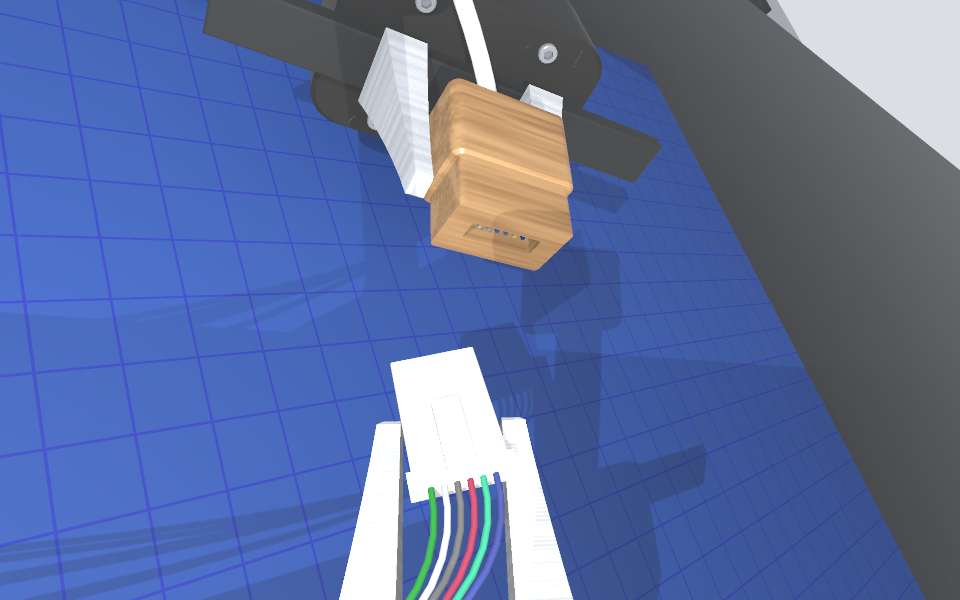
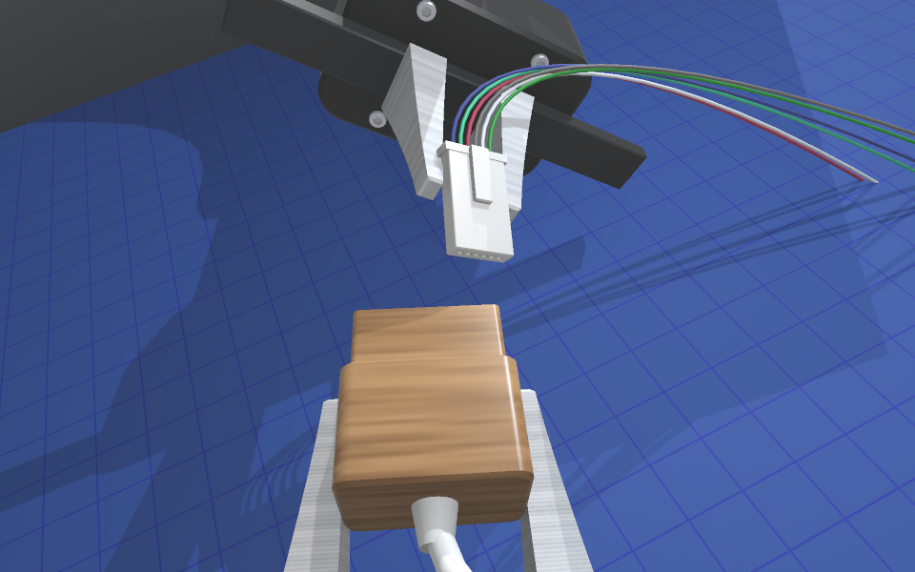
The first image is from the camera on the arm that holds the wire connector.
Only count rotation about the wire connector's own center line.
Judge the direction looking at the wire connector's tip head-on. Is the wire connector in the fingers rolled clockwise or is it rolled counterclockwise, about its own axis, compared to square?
clockwise
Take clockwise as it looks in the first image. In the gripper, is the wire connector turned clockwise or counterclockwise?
counterclockwise
